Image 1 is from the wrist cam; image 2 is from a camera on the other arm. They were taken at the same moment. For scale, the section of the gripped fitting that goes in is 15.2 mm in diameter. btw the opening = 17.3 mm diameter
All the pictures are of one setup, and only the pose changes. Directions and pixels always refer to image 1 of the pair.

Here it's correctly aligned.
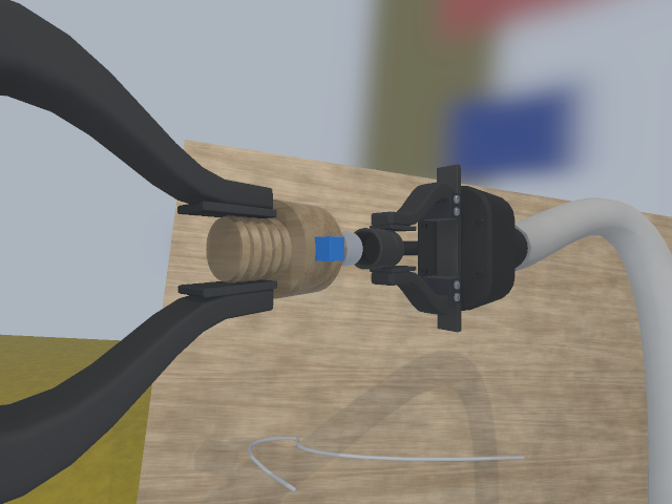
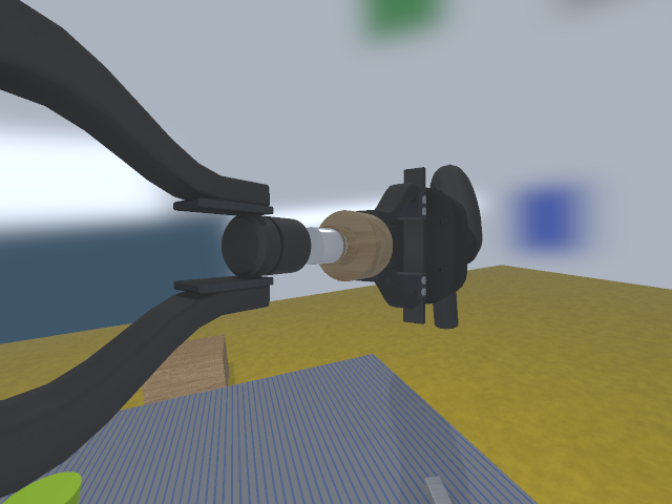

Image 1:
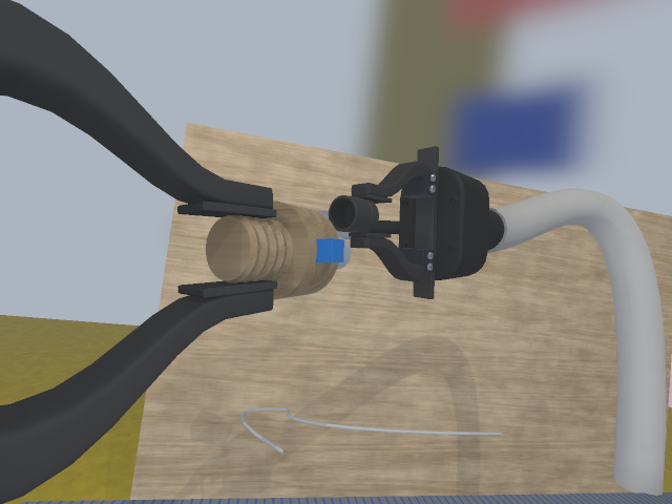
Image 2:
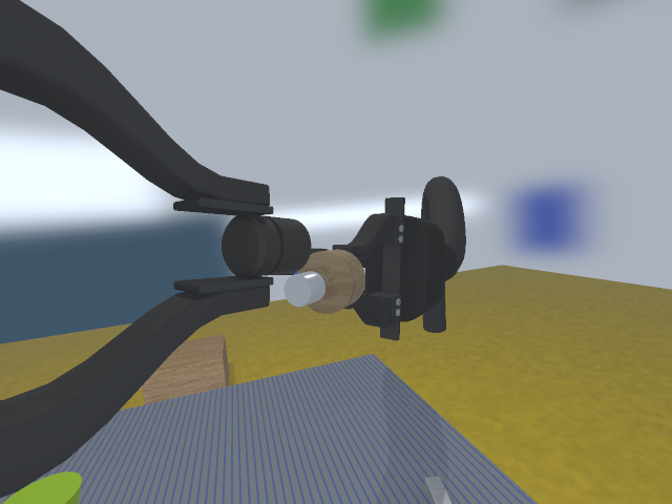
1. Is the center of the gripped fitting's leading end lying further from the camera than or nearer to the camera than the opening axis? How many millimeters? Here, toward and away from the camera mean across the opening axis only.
17 mm nearer
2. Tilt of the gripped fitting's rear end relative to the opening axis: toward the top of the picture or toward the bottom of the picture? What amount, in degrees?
3° up
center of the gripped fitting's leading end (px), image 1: (337, 253)
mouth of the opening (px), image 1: (341, 213)

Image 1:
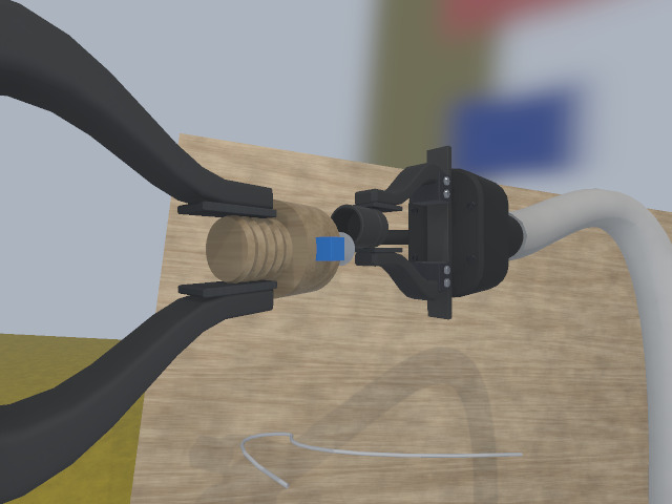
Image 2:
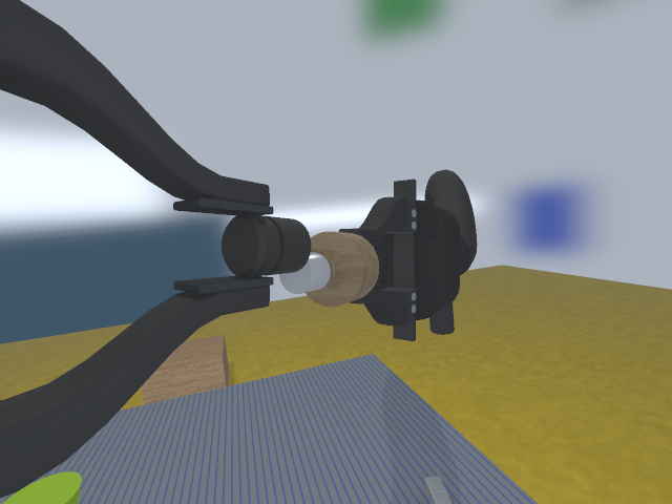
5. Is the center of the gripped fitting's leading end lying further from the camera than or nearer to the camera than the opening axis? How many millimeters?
1 mm further
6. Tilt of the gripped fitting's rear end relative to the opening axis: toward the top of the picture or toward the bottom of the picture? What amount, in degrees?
0°
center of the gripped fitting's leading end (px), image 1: (341, 248)
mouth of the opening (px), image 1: (344, 226)

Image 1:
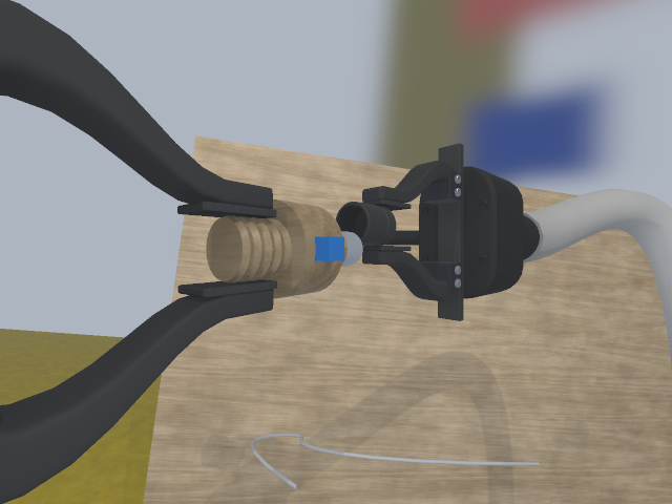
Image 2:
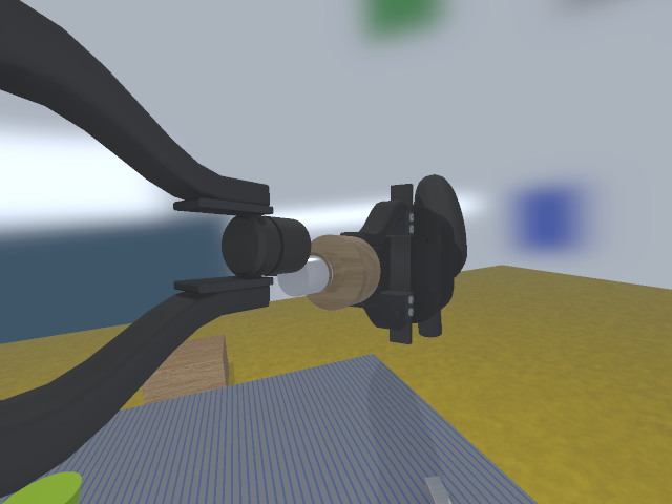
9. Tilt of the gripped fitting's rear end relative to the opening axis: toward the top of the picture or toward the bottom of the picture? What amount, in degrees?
0°
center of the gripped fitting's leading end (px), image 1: (349, 248)
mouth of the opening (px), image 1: (351, 223)

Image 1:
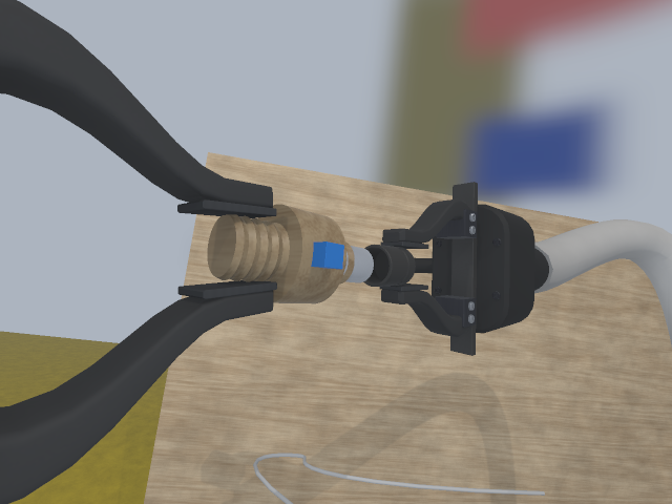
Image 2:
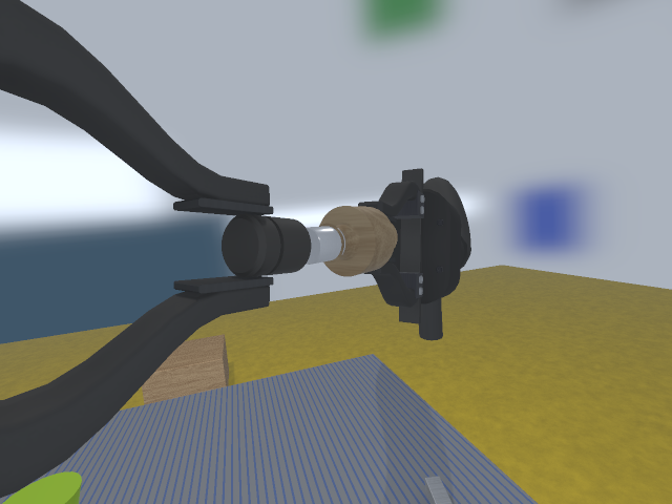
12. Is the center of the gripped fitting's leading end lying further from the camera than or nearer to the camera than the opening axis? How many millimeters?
2 mm nearer
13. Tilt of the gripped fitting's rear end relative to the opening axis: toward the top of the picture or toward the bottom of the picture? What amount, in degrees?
5° up
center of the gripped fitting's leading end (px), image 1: (360, 265)
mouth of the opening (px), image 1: (373, 265)
